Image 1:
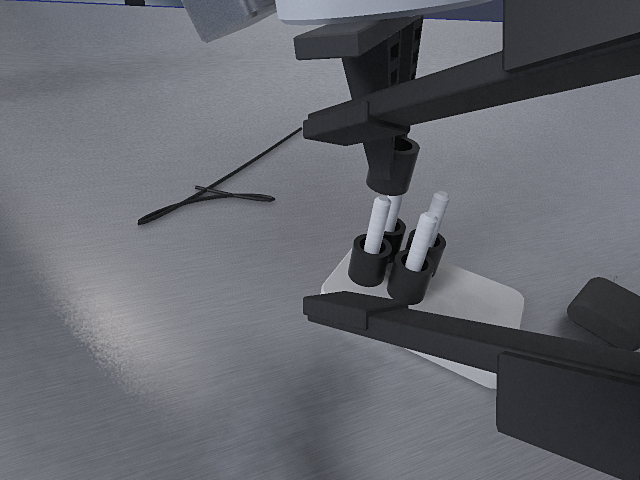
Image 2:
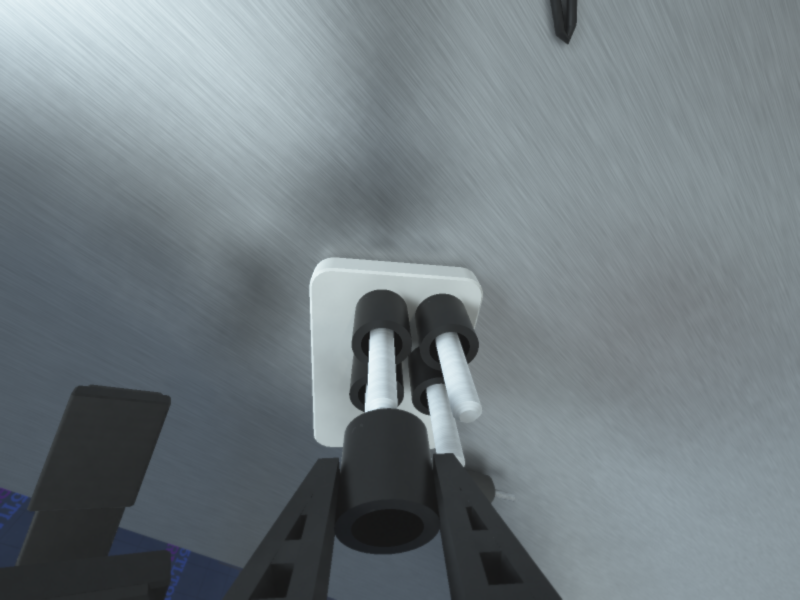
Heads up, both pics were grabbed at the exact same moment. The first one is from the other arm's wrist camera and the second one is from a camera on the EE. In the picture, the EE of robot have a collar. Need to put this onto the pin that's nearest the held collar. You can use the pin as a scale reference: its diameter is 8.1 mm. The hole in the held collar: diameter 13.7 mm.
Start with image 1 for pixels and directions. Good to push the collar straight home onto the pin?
Yes. It's lined up and straight, so push it straight on.
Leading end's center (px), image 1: (387, 184)
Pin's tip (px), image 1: (383, 198)
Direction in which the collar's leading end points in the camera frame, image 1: [-0.11, 0.78, 0.61]
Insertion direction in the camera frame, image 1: [-0.10, 0.79, 0.61]
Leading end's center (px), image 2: (386, 436)
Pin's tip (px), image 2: (382, 413)
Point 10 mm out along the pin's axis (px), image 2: (382, 447)
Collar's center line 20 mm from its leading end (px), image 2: (387, 526)
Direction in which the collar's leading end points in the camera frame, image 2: [-0.05, -0.51, 0.86]
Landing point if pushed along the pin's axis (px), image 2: (385, 413)
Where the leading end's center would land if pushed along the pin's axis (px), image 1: (384, 197)
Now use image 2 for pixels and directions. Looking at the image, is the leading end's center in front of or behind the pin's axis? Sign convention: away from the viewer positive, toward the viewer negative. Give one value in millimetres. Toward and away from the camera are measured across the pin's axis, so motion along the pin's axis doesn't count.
0
